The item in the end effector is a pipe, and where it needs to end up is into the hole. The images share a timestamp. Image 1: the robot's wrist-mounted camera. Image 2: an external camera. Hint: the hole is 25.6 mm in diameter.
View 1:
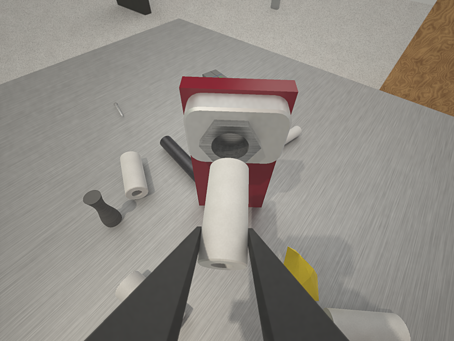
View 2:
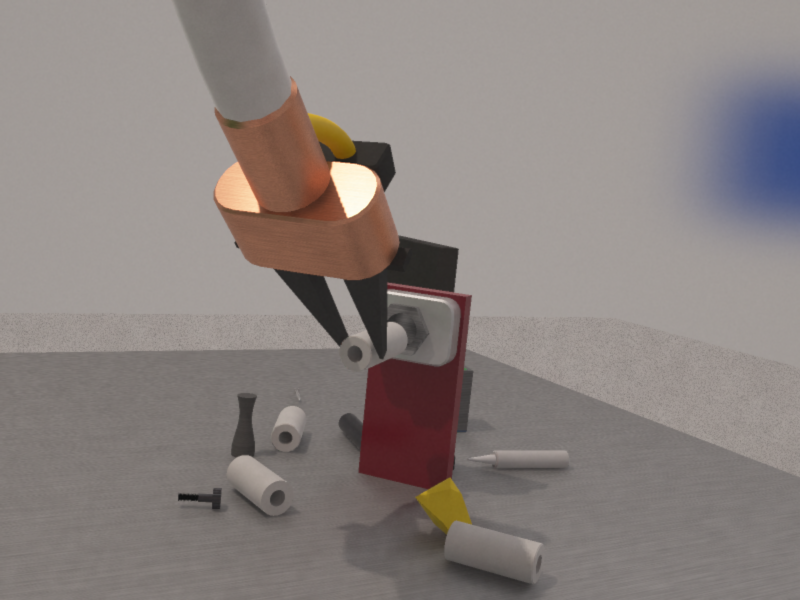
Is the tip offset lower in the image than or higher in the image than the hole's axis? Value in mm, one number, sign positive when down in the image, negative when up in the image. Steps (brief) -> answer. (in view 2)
Tip at (392, 338), hole at (400, 329)
Gap along the axis ≈ 15.3 mm
Pushed straight in, it lands at (400, 336)
Its miss has a component of 5.9 px down in the image
Scale that way ≈ 1.32 px/mm
Offset = 5.9 / 1.32 = 4.5 mm
So: 4.5
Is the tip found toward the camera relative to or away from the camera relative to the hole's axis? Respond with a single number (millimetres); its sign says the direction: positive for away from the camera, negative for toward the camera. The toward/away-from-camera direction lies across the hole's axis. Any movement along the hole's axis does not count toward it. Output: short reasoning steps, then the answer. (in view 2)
View 2: tip at (392, 338), hole at (400, 329)
View 1: tip at (229, 169), hole at (230, 147)
Let g be the gap along the axis, d the offset away from view 2's camera, and s the offset downward in view 2
s ≈ 4.5 mm
In view 2 it looks 8.1 mm out along the axis: 0.41 g + 0.91 d - 0.01 s = 8.1
In view 1 it looks 14.5 mm out along the axis: 0.73 g + 0.28 d + 0.63 s = 14.5
Solving: g = 15.2 mm, d = 2.1 mm
So: 2.1
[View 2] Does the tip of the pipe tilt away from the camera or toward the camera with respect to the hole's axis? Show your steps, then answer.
If it were straight, the pipe would be seen about 25° from end-on
It's seen about 28° from end-on
Its rear end leans 28 - 25 = 3° away from the camera, so its tip points toward the camera
So: toward
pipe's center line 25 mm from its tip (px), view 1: (226, 204)
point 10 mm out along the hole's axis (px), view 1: (229, 158)
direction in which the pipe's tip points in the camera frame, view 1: [0.07, -0.83, 0.56]
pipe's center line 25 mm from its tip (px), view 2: (376, 345)
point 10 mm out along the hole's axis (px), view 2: (395, 331)
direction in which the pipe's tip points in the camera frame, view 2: [0.43, -0.14, 0.89]
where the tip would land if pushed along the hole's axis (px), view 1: (229, 152)
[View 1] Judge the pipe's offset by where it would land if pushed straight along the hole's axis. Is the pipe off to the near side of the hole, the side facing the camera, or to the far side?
far
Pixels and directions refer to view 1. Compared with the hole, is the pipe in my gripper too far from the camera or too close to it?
It's too far from the camera.
